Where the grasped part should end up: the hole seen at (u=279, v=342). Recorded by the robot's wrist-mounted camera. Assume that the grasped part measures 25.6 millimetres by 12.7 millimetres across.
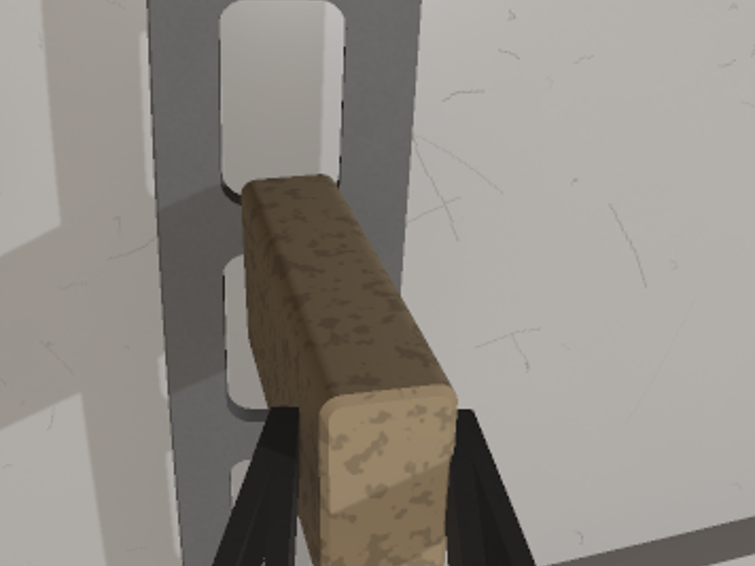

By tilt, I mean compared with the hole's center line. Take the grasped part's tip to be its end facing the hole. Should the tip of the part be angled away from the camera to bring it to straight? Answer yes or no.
no

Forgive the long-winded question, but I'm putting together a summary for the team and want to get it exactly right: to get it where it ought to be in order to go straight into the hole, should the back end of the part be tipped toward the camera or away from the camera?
Away

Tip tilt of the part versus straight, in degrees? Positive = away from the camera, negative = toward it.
+2.3°

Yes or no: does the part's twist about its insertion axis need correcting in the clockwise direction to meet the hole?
Yes

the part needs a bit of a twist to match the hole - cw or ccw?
cw

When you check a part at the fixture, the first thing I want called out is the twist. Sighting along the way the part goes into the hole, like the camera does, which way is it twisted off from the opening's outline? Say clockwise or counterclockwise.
counterclockwise

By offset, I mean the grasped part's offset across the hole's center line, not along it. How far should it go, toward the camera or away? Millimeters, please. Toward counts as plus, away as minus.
-14.9 mm

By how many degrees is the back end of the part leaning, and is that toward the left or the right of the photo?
9.8°, toward the right.

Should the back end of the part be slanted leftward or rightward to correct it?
It should be slanted leftward.

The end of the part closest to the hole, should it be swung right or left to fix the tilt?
It should be swung right.

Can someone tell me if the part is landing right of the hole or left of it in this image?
It's landing right of it.
